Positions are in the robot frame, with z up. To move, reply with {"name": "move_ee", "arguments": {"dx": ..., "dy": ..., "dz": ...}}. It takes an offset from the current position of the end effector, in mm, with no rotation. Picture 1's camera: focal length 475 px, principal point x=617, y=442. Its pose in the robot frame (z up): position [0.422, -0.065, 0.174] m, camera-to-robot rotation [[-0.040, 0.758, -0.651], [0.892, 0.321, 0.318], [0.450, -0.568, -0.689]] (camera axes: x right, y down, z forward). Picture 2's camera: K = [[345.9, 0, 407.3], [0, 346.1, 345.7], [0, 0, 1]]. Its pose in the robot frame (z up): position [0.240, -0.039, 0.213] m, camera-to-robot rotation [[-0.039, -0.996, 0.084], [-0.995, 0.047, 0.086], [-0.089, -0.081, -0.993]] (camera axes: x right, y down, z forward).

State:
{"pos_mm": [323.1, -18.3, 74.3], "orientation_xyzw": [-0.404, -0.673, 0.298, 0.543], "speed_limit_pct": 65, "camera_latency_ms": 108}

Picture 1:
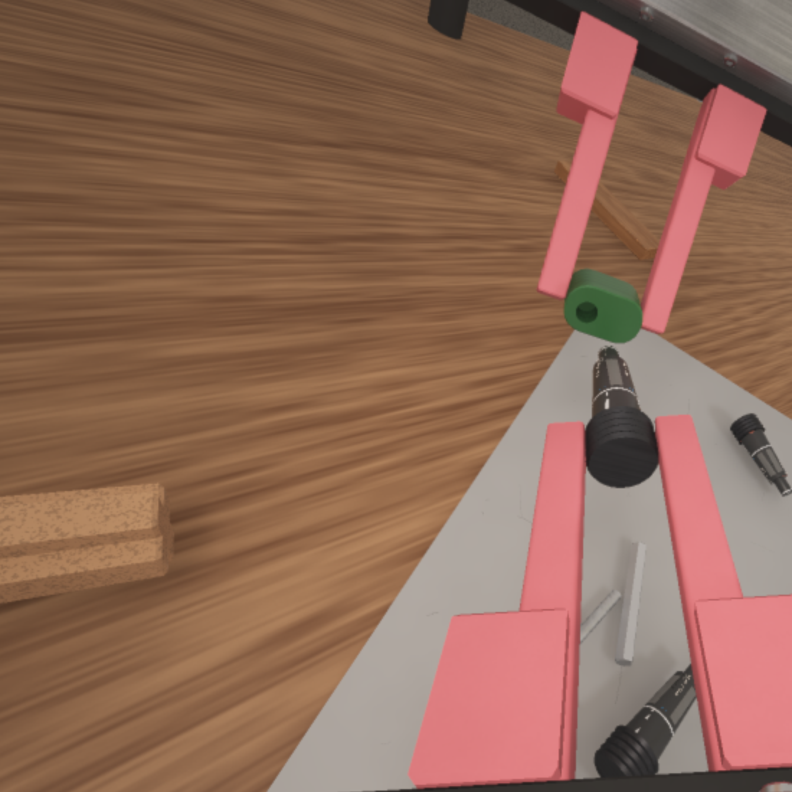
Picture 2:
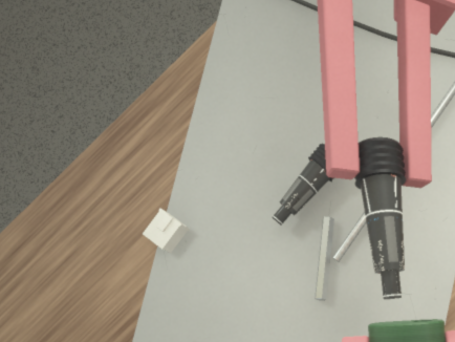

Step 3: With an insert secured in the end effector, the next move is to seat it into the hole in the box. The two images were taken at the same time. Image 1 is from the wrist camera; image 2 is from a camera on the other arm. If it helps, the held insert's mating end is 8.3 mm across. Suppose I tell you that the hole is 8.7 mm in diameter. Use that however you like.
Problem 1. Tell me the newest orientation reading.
[-0.404, -0.673, 0.298, 0.543]
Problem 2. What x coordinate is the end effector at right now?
323.1
